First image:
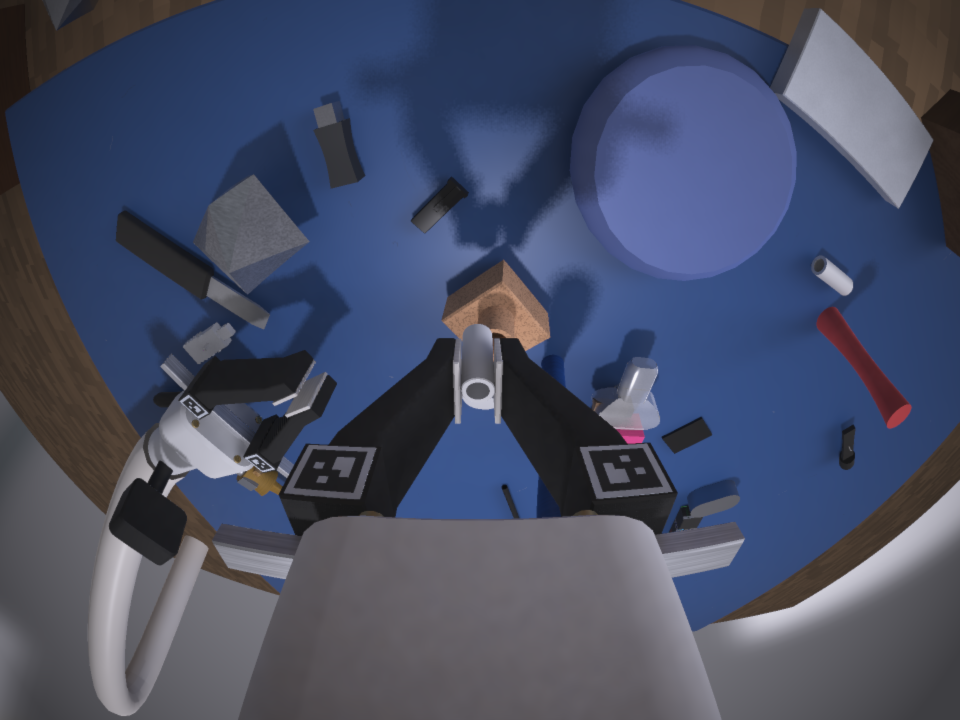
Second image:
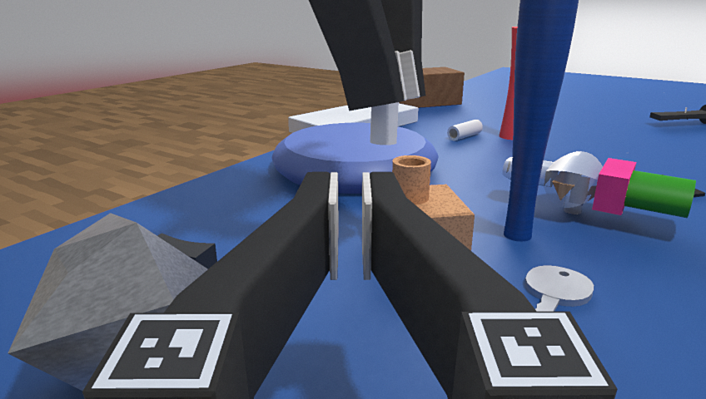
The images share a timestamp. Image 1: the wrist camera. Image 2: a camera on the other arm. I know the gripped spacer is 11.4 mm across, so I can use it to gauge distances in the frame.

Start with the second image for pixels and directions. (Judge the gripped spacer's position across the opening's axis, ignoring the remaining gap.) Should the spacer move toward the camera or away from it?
away
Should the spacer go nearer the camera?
No
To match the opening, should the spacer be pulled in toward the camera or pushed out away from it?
Pushed out
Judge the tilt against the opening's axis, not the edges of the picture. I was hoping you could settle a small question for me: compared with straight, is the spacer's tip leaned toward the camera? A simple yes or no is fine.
Yes
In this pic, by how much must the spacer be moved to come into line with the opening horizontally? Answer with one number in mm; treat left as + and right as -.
-12.5 mm
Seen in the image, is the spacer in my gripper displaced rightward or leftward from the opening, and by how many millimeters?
Leftward, 12.5 mm
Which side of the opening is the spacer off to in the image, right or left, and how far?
Left, 12.5 mm
